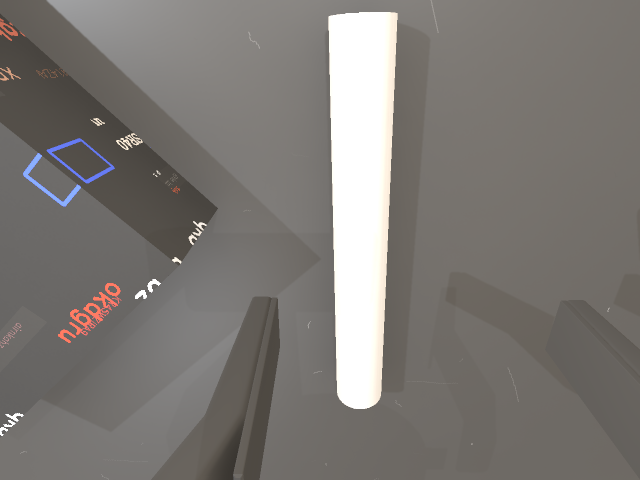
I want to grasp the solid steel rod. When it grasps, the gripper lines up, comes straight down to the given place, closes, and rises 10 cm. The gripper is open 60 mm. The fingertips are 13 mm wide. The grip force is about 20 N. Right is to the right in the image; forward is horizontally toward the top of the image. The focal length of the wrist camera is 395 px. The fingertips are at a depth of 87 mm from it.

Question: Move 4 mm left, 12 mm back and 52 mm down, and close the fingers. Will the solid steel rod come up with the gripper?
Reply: No.

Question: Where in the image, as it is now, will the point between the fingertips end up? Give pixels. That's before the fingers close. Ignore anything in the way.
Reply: (370, 259)

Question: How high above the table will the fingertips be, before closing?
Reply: 19 mm

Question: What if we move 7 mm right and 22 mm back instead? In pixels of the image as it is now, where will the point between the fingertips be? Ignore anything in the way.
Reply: (433, 395)

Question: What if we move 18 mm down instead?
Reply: (401, 281)
